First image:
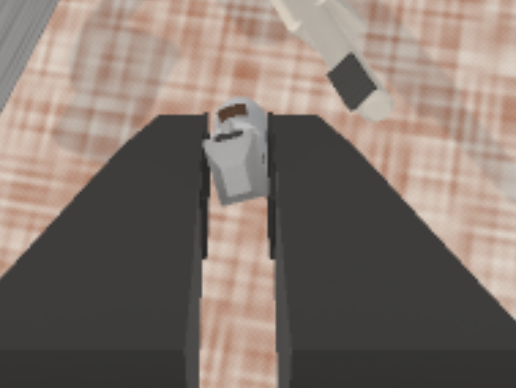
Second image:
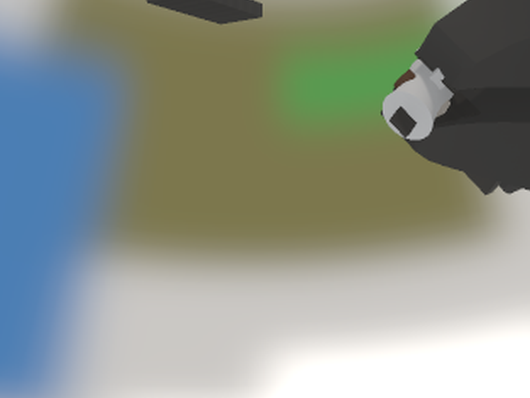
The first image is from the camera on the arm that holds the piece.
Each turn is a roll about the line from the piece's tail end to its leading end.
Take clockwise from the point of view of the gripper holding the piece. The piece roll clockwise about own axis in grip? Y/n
no

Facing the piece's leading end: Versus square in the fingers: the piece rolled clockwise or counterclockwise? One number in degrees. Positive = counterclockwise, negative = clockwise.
-15.3

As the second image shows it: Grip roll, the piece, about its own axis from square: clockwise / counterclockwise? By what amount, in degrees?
clockwise, 15.3 degrees
